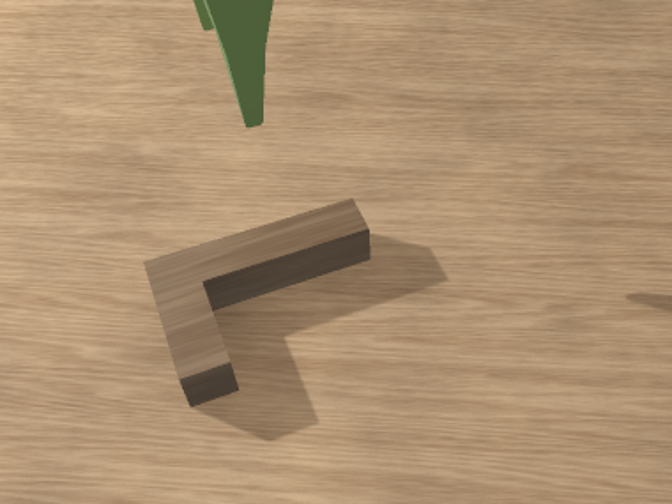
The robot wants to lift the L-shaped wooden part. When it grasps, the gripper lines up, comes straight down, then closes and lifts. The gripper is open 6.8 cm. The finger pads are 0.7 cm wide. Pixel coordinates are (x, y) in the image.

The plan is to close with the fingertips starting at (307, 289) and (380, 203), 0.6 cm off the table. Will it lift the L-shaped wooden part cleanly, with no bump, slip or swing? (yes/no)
no
